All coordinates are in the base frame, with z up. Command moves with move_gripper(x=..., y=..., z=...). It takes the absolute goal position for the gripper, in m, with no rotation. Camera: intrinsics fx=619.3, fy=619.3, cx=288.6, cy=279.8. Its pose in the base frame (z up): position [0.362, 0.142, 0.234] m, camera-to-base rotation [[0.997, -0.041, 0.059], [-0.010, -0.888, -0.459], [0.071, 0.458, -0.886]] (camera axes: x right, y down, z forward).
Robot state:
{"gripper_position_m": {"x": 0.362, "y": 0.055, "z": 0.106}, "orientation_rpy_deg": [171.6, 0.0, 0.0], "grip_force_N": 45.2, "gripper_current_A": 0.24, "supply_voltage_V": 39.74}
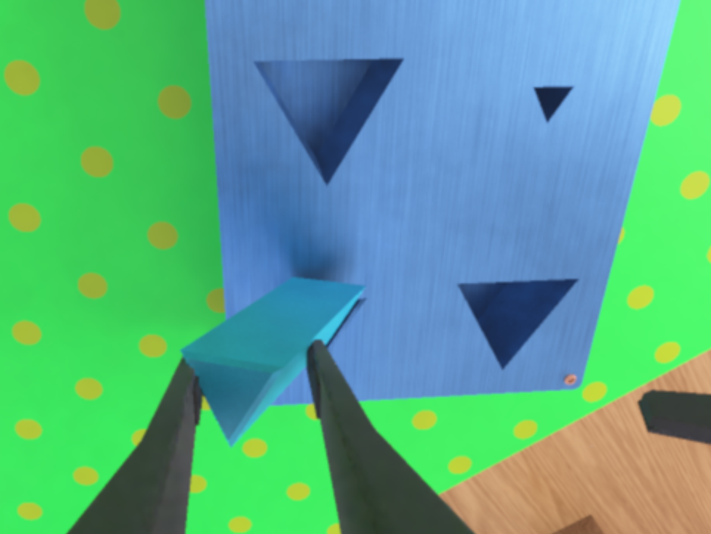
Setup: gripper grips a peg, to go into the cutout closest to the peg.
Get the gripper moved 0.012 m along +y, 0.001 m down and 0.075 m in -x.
move_gripper(x=0.287, y=0.067, z=0.105)
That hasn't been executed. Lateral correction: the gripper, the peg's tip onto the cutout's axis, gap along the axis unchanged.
move_gripper(x=0.362, y=0.044, z=0.106)
